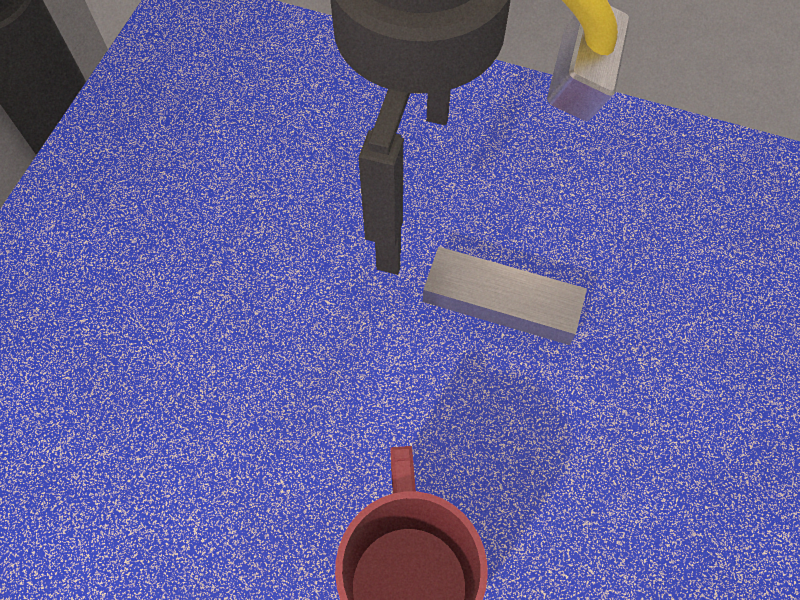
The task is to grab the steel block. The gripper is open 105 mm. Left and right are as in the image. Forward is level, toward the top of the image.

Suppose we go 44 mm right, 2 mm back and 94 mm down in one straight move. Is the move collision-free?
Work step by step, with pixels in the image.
Path of the gripper's tip: [414, 191] to [472, 266]
Height above the table: 117 mm to 23 mm
Nothing is in the way.
Answer: Yes.
